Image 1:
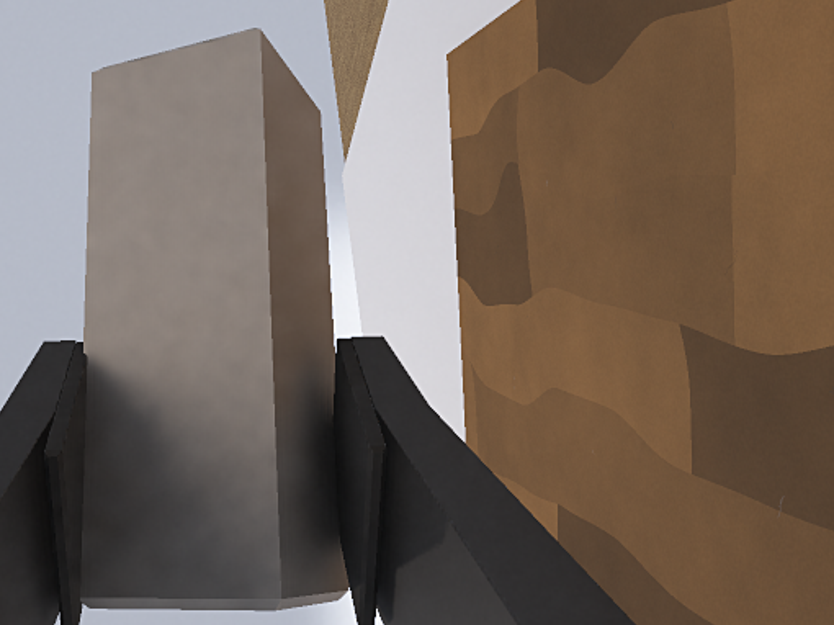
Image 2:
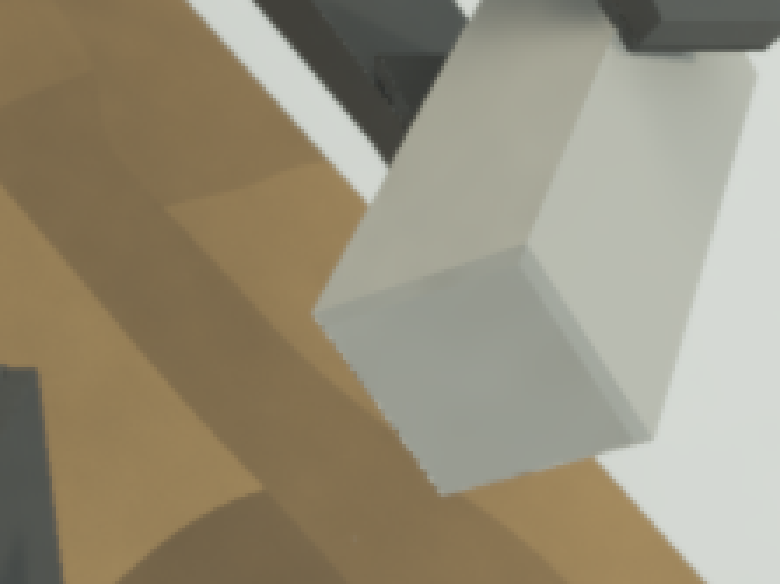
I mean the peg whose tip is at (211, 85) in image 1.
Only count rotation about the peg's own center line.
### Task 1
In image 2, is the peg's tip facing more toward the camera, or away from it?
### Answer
toward
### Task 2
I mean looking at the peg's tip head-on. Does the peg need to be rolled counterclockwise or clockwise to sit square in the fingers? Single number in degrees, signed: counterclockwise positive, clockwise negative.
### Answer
24.0
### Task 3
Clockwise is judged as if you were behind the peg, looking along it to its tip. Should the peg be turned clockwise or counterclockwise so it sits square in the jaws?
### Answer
clockwise
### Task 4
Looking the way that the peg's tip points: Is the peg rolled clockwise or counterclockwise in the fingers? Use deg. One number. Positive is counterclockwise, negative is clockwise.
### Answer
24.0
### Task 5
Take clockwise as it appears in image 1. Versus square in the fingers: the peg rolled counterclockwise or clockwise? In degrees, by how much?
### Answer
counterclockwise, 24.0 degrees
